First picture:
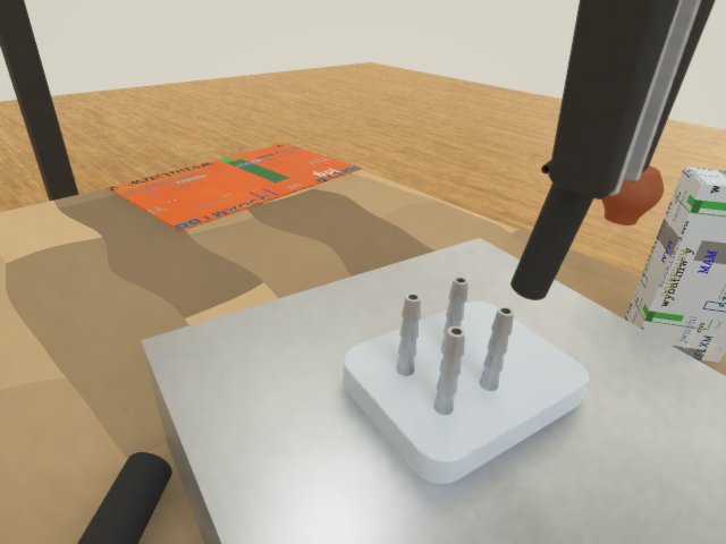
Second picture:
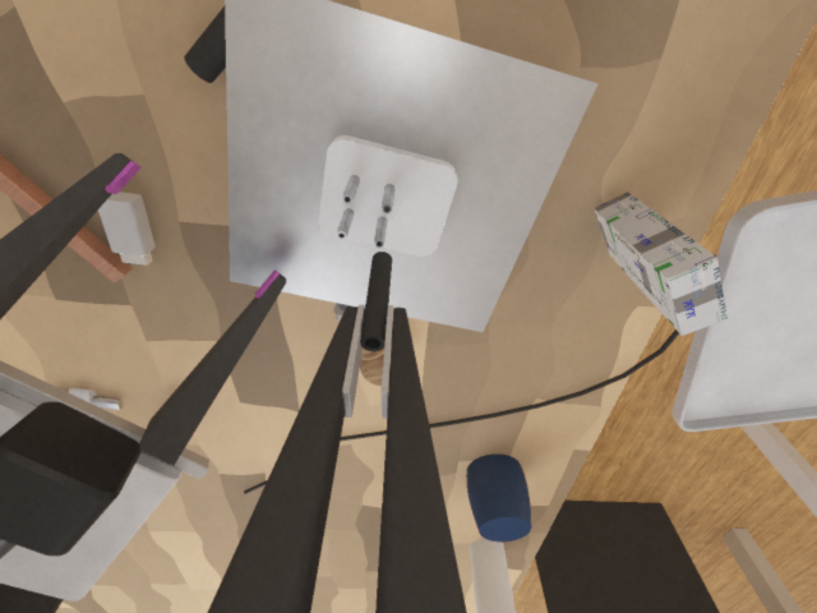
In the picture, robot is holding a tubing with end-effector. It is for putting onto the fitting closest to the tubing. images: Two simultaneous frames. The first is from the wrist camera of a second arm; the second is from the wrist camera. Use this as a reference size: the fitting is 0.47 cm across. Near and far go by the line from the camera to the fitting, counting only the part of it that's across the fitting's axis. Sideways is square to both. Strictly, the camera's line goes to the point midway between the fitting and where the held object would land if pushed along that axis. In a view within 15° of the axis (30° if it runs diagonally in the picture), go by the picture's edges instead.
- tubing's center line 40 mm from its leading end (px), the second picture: (373, 336)
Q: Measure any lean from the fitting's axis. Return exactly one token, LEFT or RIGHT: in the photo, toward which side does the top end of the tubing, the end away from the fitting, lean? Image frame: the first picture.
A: RIGHT
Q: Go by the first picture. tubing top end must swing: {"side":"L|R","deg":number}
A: {"side":"L","deg":8}
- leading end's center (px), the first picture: (528, 289)
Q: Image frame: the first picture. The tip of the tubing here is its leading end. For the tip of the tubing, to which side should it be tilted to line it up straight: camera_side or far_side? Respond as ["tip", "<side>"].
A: ["tip", "camera_side"]
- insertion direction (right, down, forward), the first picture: [-0.04, 0.86, 0.52]
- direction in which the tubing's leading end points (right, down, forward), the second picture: [0.02, -0.70, 0.72]
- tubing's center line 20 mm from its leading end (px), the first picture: (563, 211)
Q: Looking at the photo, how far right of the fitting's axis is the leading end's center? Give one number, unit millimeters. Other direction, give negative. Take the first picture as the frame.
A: 3.5
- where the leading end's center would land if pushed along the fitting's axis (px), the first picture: (521, 314)
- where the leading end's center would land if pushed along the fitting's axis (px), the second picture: (383, 251)
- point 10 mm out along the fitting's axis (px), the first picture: (514, 273)
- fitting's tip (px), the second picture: (379, 244)
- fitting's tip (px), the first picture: (505, 310)
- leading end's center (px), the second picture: (382, 259)
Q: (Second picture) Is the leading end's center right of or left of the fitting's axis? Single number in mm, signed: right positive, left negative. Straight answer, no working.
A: 2.1
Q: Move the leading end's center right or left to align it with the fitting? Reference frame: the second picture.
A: left
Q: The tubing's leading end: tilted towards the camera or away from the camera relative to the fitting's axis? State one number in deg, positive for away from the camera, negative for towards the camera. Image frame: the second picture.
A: -9
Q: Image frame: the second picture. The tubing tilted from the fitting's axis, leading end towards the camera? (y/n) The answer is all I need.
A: yes
